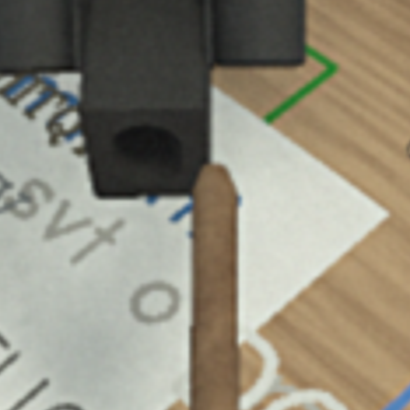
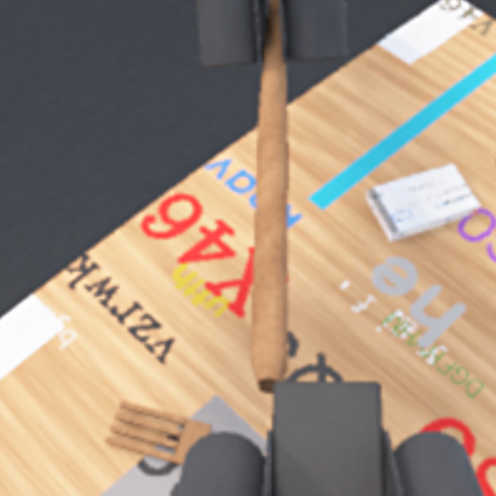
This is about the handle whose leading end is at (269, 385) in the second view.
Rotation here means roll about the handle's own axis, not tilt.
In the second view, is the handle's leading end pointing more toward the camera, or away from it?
Toward

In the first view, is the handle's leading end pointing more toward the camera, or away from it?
Away

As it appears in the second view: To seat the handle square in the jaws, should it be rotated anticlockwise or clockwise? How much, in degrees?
0°
